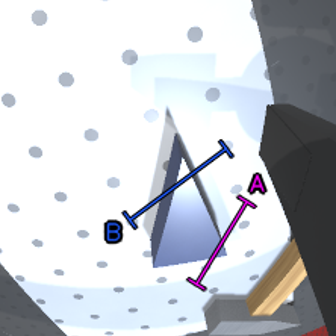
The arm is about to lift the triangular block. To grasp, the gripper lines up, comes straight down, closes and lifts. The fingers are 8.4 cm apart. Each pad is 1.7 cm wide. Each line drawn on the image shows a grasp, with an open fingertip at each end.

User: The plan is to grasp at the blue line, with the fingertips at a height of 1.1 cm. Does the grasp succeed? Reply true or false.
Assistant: true
